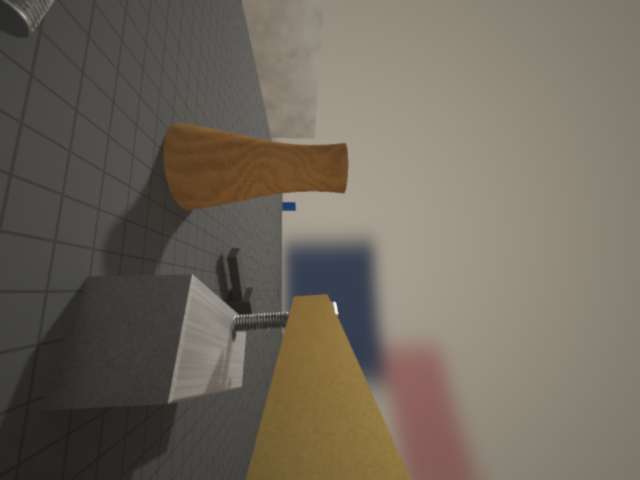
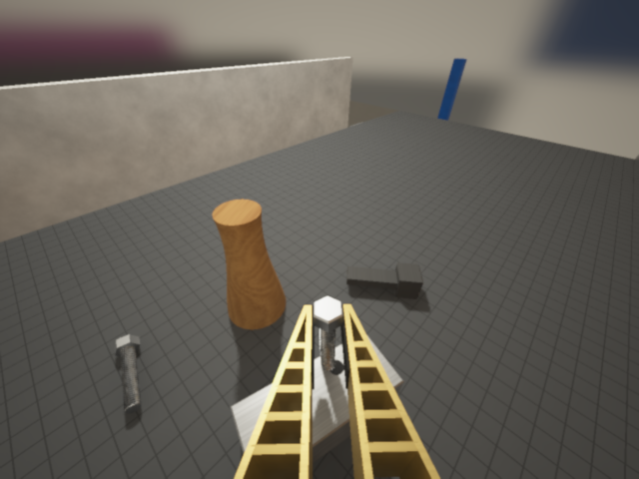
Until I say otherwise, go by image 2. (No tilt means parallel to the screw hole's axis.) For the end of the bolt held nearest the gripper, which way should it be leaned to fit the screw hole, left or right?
right
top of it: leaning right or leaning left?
left
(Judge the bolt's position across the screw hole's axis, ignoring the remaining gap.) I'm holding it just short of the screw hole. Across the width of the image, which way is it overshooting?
To the left.
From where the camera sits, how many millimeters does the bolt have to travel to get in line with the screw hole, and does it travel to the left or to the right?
4.8 mm, to the right
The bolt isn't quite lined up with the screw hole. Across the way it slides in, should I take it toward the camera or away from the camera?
toward
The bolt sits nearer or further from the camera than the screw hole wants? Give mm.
Further, 0.9 mm.
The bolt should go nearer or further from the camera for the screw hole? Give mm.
Nearer, 0.9 mm.
